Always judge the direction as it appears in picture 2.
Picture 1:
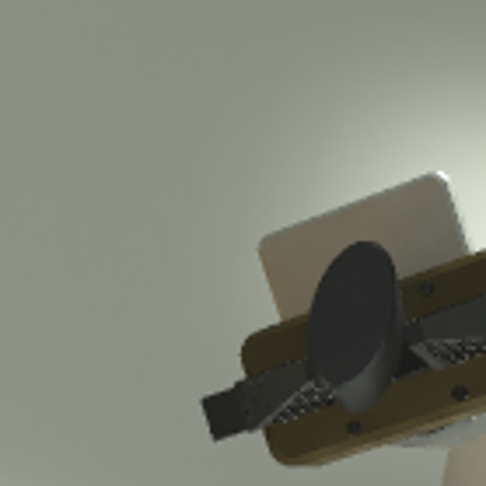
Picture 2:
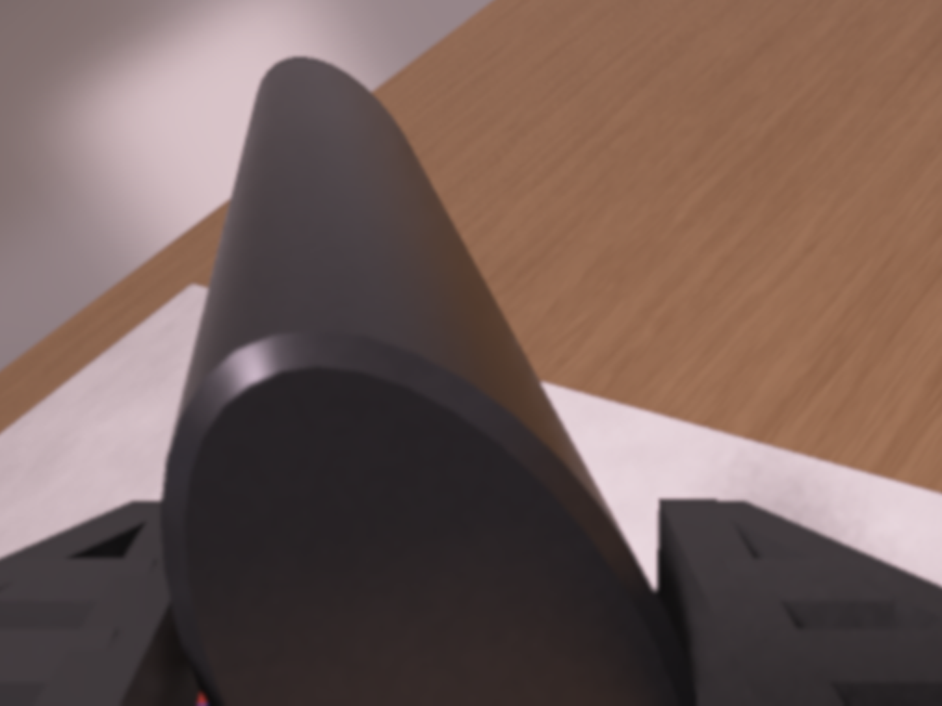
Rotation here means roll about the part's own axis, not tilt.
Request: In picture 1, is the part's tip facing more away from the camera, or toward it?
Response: Toward
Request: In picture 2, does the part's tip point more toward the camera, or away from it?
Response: Away
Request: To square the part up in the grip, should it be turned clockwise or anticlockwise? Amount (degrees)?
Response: Clockwise, 30.5°
